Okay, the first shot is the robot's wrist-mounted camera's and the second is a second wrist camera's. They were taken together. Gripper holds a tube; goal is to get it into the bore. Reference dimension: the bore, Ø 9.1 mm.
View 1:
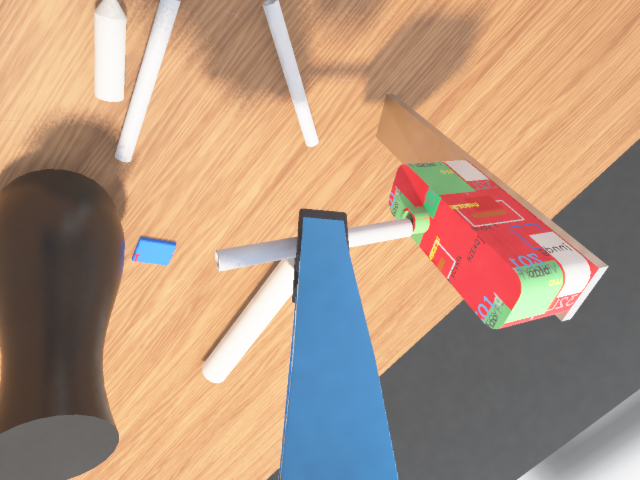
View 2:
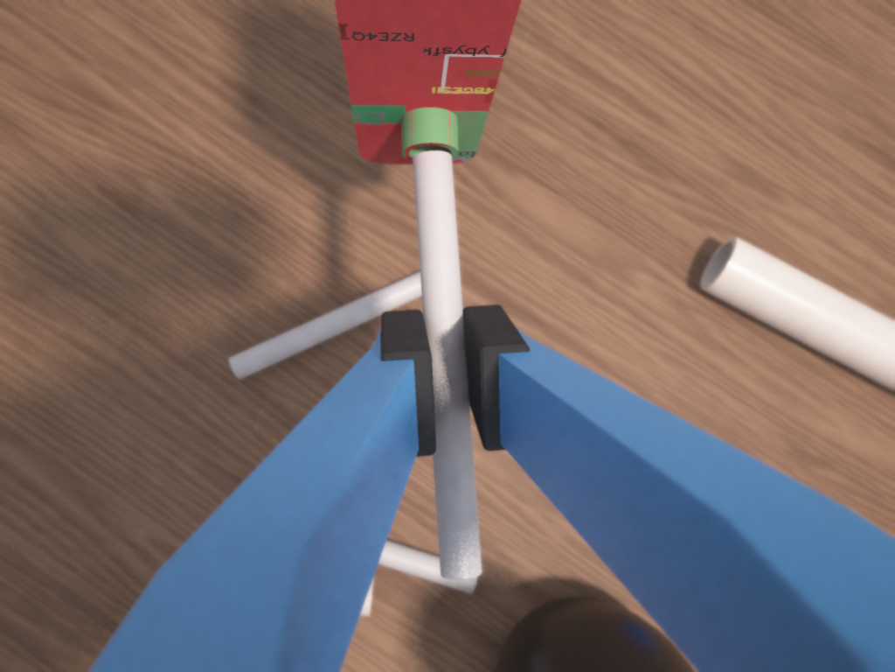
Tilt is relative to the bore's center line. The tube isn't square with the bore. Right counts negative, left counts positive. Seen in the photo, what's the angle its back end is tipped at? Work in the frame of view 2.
-3°
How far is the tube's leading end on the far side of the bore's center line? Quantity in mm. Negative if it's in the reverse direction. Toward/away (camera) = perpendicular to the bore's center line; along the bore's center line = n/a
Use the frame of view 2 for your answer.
-4
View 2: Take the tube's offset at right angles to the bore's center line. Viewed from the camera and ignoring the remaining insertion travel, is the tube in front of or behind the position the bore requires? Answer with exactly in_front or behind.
in_front
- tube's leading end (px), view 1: [407, 227]
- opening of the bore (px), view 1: [407, 221]
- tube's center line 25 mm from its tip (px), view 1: [356, 236]
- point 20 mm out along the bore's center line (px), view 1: [368, 226]
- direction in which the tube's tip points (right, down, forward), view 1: [0.92, -0.16, 0.36]
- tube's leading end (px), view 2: [432, 157]
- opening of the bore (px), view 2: [430, 153]
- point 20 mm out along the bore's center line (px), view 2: [432, 246]
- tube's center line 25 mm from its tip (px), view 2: [440, 278]
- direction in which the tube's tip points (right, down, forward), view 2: [-0.07, -0.99, 0.10]
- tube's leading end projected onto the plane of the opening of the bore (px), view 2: [431, 146]
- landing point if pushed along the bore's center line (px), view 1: [412, 226]
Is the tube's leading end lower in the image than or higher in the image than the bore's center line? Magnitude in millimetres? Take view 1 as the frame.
lower, 3 mm
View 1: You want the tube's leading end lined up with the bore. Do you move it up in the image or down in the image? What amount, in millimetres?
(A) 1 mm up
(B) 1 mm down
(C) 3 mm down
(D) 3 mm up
D
